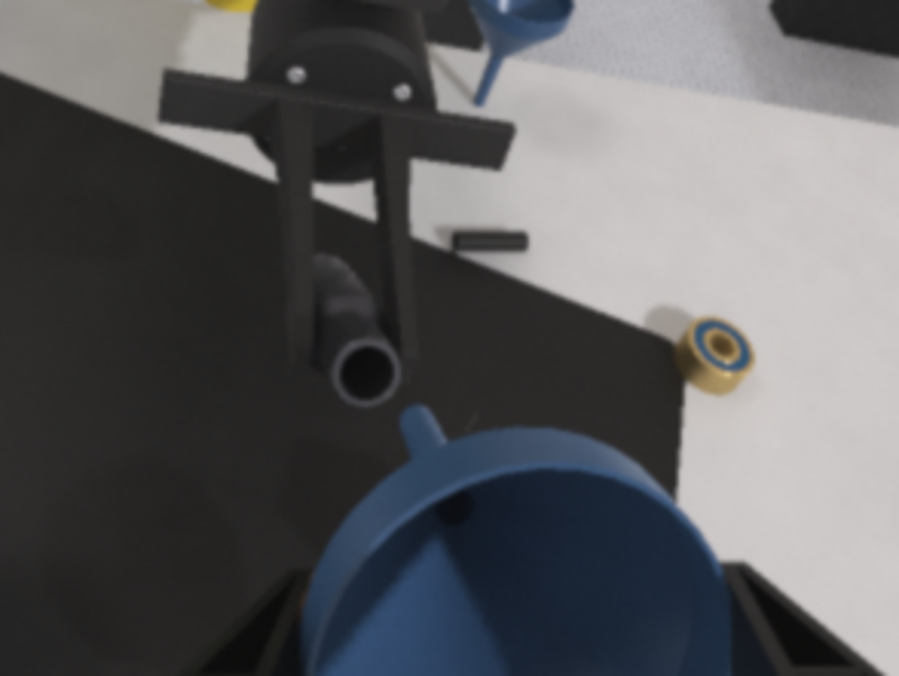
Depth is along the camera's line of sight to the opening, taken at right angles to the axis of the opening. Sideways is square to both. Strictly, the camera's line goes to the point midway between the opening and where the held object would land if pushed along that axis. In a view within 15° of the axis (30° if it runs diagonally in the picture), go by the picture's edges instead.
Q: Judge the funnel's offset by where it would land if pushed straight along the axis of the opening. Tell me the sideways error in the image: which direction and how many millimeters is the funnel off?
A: Right, 3.5 mm
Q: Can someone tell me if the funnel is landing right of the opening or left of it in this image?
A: It's landing right of it.
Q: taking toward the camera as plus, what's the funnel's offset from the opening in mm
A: -4.8 mm
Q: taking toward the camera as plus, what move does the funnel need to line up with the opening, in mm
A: +4.8 mm
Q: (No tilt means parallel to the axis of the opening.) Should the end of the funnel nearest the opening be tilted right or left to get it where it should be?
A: left
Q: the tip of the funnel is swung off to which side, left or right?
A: right
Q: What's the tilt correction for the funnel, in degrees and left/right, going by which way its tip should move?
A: 4° left
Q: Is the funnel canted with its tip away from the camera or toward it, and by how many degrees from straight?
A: Tip toward the camera, 2°
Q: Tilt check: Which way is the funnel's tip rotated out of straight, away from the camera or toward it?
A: The tip is rotated 2° toward the camera.
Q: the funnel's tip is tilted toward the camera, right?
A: yes
